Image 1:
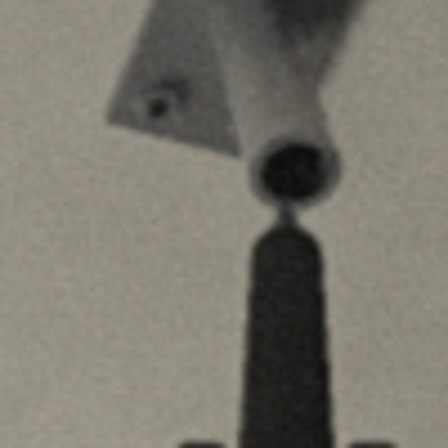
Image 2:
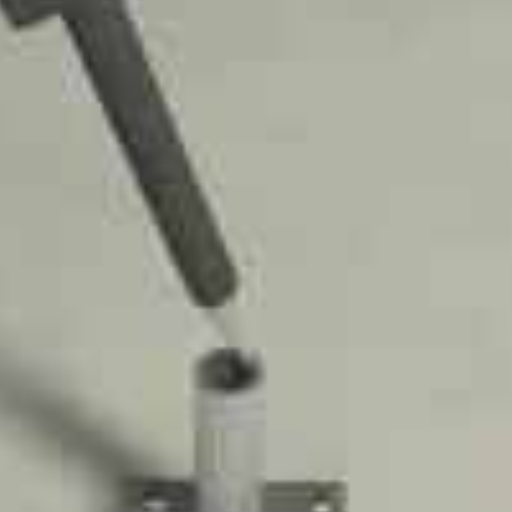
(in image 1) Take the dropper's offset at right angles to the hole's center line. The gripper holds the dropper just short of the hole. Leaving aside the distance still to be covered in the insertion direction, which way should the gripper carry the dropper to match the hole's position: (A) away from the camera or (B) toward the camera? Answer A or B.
B
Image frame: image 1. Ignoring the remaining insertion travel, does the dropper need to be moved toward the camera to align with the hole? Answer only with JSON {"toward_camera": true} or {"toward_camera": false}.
{"toward_camera": true}
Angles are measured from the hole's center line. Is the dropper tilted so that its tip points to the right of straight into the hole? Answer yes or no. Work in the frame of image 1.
yes
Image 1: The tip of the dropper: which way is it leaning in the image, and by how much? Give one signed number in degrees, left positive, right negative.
-4°
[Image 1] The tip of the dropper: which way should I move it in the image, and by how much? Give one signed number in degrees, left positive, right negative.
4°
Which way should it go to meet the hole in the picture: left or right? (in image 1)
Right
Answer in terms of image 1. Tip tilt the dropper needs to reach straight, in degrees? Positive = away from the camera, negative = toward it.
-20°
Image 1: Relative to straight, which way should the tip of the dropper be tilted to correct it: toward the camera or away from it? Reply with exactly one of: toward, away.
toward
